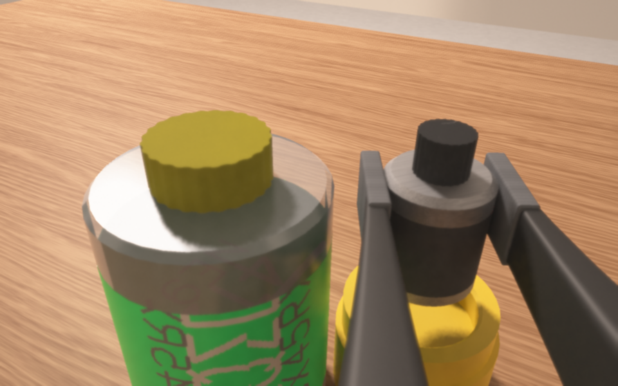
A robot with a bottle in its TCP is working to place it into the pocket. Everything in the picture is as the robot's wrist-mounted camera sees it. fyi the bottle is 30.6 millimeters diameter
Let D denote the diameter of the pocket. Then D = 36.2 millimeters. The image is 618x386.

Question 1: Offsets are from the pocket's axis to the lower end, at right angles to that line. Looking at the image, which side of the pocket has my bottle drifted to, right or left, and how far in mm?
Left, 0.7 mm

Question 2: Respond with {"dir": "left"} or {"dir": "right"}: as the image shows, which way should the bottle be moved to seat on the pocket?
{"dir": "right"}

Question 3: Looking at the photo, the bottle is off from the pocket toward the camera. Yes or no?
No

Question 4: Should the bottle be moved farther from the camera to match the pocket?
No
